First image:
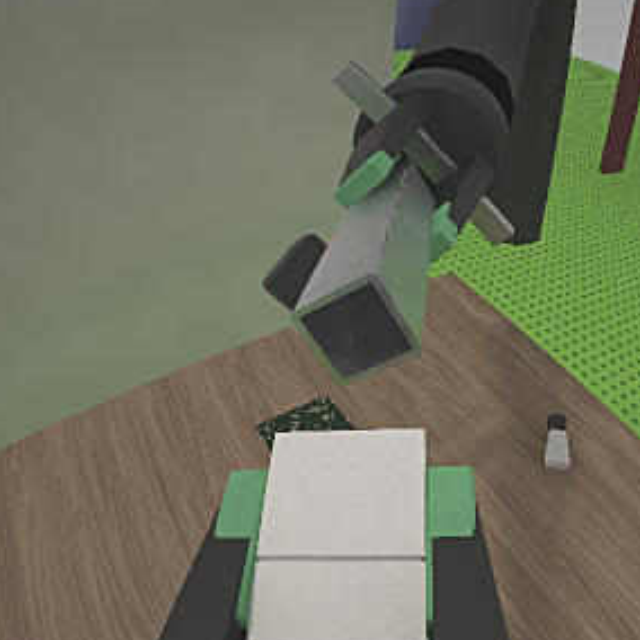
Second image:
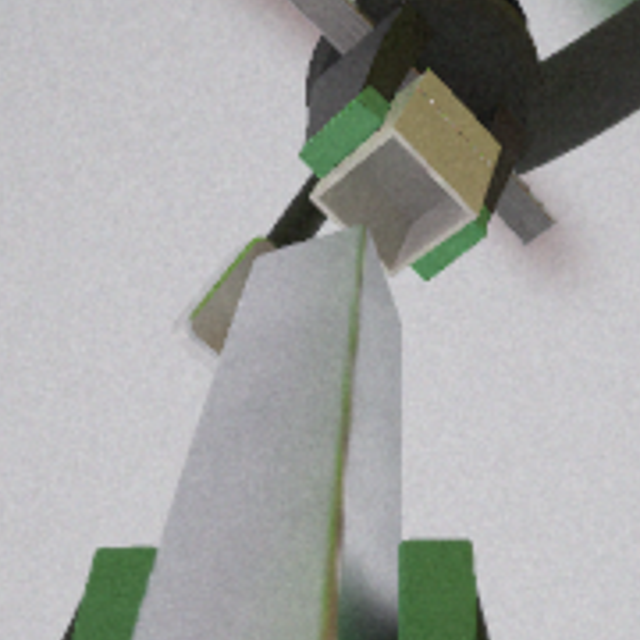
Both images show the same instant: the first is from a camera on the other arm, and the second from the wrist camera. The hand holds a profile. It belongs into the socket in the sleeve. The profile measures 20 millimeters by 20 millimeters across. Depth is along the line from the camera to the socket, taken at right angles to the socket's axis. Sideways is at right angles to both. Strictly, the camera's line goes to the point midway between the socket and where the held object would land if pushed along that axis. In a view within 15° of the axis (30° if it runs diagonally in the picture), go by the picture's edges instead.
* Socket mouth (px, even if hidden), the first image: [357, 470]
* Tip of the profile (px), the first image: [356, 333]
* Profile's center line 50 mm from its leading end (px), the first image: [382, 245]
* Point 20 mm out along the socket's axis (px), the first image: [364, 382]
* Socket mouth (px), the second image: [392, 206]
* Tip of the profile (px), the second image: [328, 292]
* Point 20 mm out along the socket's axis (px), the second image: [365, 258]
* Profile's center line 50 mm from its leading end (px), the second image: [301, 466]
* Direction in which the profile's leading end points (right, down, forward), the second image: [-0.03, -0.61, 0.79]
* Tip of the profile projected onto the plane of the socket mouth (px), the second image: [371, 210]
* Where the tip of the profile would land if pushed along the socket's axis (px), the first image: [344, 458]
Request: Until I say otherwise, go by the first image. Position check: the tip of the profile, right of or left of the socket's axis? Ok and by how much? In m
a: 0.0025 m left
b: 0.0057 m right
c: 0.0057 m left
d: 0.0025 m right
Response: a
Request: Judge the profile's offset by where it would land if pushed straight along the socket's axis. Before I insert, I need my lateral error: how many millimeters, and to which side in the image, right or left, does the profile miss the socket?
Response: 2.5 mm, left
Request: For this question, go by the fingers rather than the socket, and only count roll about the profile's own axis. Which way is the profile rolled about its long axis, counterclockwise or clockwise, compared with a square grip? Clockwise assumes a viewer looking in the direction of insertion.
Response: Counterclockwise
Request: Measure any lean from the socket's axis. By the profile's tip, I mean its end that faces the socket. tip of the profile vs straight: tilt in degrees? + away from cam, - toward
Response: -15°
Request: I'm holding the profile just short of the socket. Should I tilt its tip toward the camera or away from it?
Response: Away from the camera.
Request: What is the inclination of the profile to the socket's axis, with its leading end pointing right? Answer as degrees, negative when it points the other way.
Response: -5
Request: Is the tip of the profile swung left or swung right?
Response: It's swung left.
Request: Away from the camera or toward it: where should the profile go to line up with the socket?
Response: Away from it
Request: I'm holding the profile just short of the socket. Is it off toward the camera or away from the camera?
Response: It's off toward the camera.
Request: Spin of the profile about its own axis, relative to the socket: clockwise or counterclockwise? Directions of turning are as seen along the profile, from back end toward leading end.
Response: Clockwise
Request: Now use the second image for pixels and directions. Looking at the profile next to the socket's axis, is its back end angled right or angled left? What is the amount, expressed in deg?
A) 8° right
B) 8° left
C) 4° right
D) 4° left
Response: A
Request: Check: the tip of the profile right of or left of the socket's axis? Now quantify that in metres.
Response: Left, 0.0031 m
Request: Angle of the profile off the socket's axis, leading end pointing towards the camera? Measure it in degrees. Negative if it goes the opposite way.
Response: -14
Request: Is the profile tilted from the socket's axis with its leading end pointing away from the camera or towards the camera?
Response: Away
